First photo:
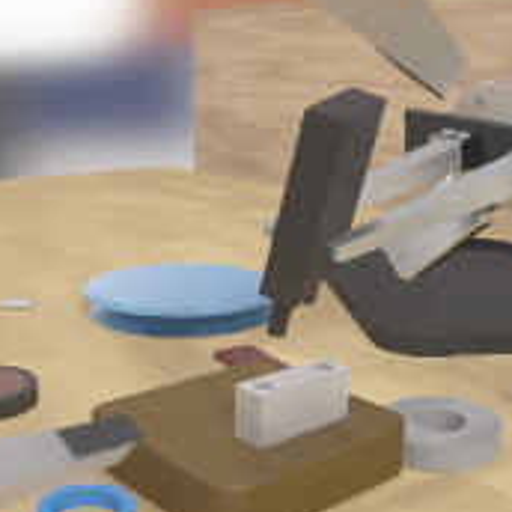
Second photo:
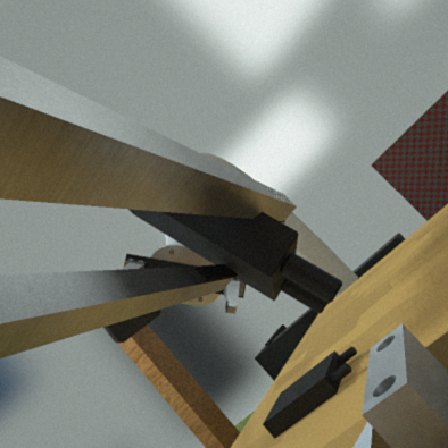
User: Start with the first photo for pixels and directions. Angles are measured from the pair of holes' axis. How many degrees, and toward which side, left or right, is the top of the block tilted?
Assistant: 12 degrees, right
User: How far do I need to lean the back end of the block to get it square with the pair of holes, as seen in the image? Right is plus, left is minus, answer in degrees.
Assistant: -12°
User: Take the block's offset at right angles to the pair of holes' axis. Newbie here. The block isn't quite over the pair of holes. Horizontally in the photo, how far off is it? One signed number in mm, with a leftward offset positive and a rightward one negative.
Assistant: +1.7 mm
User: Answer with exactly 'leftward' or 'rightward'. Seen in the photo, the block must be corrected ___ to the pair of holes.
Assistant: rightward
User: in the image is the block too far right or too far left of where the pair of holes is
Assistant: too far left
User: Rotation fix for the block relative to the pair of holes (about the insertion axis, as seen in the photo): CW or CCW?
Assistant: CW
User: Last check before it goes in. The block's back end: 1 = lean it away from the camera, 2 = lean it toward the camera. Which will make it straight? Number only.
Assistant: 1
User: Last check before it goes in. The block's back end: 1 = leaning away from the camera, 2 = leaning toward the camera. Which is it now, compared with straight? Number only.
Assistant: 2
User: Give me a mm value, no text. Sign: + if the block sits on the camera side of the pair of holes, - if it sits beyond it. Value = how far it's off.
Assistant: 1.5
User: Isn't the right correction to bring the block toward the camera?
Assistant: No
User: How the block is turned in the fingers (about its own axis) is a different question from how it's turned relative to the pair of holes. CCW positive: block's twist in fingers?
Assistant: +27°
